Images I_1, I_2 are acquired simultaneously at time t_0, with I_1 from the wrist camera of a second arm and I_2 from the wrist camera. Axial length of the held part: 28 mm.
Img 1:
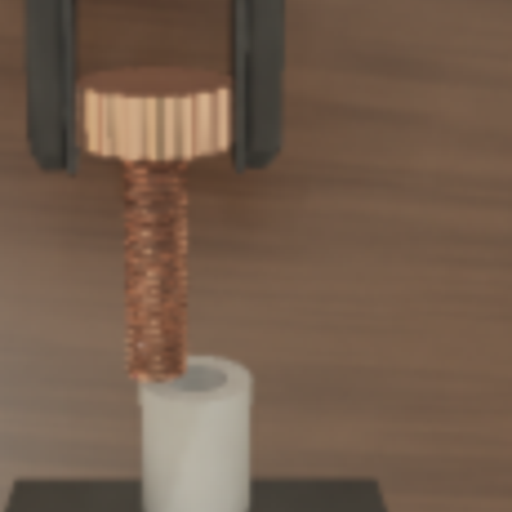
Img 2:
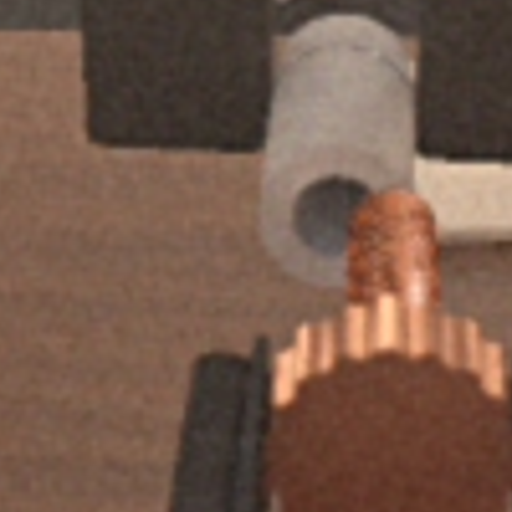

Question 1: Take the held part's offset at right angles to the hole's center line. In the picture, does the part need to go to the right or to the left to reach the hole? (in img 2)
It needs to go to the left.
